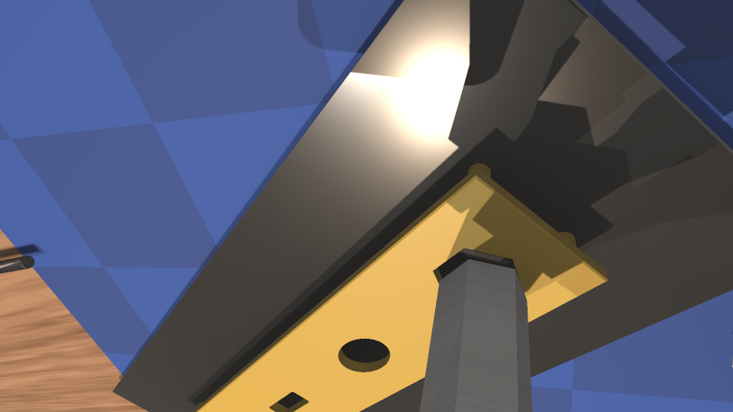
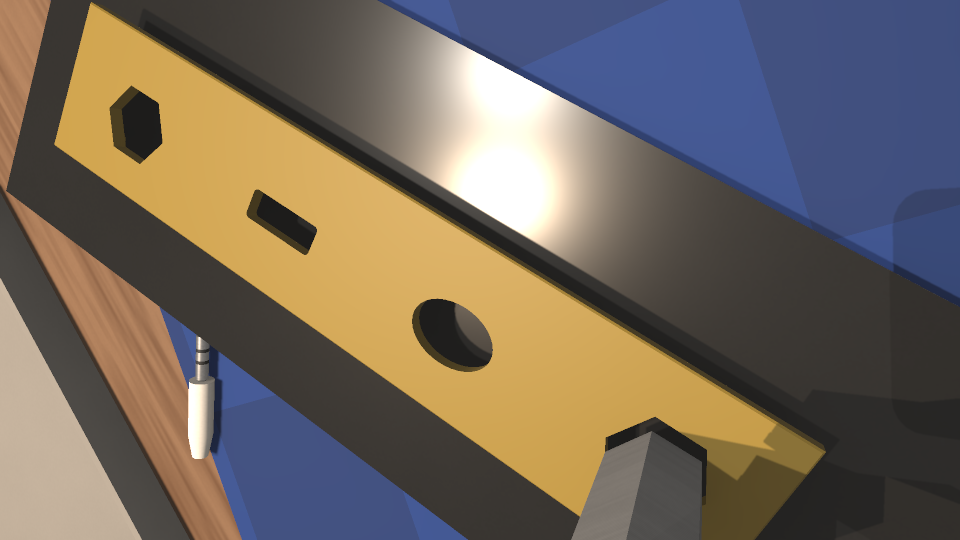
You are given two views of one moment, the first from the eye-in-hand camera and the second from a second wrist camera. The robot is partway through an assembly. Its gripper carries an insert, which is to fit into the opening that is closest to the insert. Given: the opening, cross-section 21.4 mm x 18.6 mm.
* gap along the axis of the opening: 1.7 mm
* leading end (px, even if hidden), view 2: [652, 480]
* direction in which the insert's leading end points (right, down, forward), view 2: [0.35, -0.15, 0.92]
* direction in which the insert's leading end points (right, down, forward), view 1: [0.23, -0.59, 0.77]
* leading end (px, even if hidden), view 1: [482, 288]
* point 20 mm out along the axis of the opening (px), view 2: [643, 526]
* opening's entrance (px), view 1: [477, 281]
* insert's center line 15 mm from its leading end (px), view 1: [480, 341]
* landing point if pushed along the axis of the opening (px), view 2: [653, 476]
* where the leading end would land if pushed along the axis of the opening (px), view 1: [483, 283]
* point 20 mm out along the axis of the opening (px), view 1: [473, 353]
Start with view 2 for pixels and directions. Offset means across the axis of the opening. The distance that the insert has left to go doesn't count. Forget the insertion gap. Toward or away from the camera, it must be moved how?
Toward the camera
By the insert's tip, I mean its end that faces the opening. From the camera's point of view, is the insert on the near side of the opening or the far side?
The far side.
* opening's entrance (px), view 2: [654, 470]
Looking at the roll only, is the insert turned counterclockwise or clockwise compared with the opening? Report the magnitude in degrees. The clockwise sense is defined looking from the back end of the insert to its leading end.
2° counterclockwise
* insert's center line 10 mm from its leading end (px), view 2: [647, 507]
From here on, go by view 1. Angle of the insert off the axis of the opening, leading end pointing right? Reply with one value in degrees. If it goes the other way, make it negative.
0
